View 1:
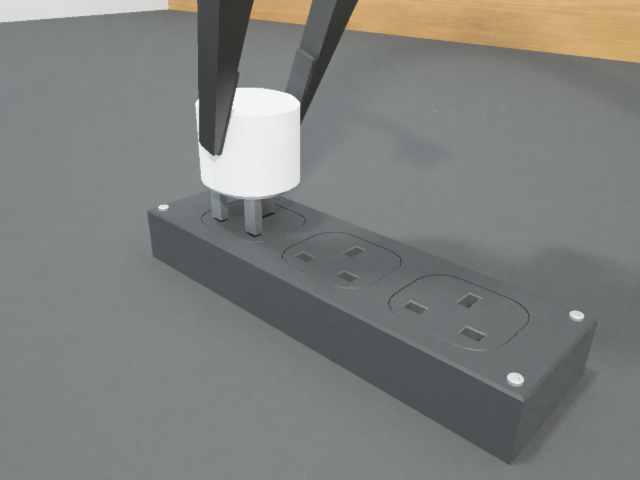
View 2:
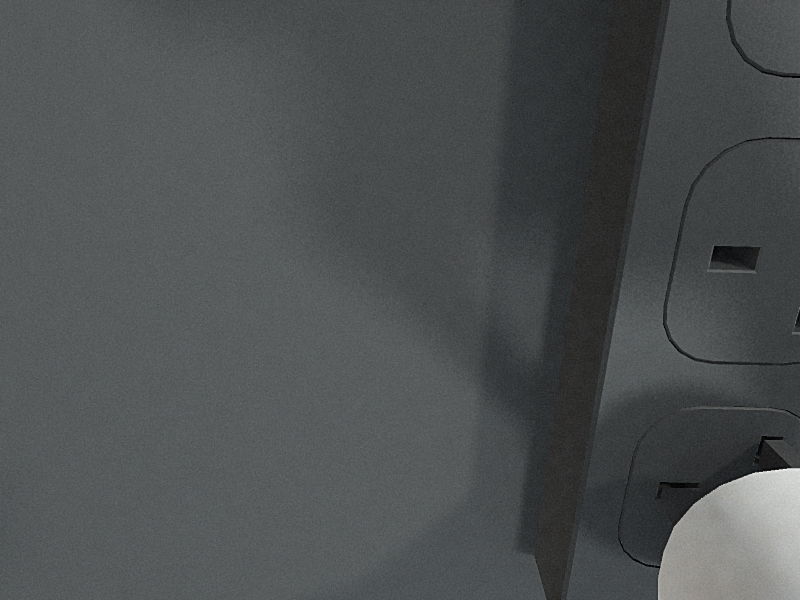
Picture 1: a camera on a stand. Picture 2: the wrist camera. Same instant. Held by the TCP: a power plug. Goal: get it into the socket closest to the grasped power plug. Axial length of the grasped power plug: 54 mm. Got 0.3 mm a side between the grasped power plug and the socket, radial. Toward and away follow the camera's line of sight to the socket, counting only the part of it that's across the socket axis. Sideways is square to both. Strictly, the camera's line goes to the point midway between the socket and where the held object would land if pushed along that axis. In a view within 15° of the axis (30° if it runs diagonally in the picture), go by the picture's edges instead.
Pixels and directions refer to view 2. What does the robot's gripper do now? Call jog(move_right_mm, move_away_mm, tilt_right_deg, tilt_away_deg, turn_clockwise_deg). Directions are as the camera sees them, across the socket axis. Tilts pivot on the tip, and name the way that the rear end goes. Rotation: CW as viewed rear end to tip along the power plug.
jog(0.1, -0.2, 0, 0, 1)
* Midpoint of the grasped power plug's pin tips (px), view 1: (252, 218)
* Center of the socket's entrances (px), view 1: (253, 219)
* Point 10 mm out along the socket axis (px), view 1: (252, 198)
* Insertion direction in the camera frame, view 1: [-0.02, 0.89, 0.45]
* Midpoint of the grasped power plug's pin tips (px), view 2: (713, 494)
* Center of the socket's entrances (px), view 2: (712, 493)
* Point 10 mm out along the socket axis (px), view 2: (738, 526)
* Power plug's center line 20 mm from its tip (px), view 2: (768, 567)
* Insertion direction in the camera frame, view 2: [0.00, -0.36, 0.93]
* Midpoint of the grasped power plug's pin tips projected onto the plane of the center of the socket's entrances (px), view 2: (713, 493)
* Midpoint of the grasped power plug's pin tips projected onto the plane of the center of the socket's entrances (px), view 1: (252, 218)
